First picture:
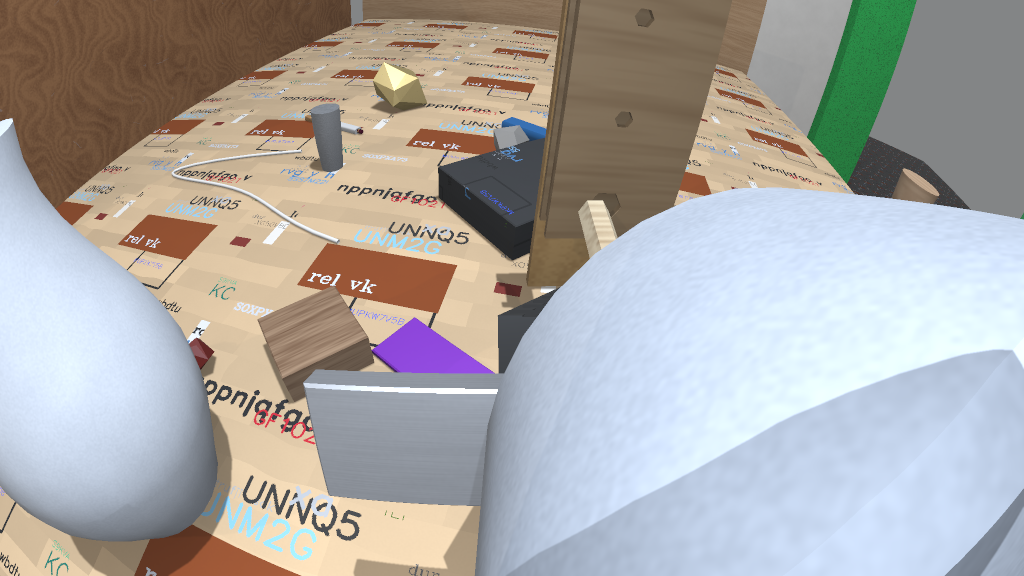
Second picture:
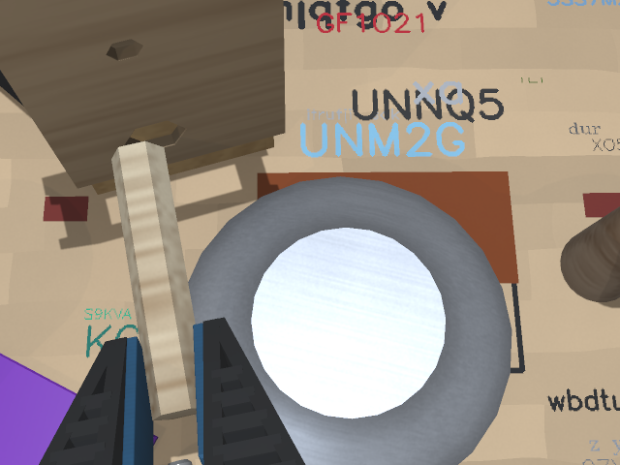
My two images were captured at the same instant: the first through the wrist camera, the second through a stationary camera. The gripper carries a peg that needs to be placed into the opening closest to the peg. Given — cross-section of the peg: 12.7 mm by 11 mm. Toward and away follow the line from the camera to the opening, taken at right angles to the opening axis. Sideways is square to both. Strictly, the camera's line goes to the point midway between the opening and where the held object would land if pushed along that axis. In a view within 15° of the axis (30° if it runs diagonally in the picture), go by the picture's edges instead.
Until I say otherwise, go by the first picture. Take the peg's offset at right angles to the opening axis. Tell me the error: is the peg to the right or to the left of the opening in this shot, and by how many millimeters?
To the left, 4.8 millimeters
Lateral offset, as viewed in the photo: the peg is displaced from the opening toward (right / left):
Left
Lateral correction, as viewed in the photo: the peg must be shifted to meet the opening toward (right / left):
Right
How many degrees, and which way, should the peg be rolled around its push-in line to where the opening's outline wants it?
5° clockwise.
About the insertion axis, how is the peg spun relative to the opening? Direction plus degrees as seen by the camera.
CCW 5°
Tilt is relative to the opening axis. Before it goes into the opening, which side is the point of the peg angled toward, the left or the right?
It's angled toward the right.
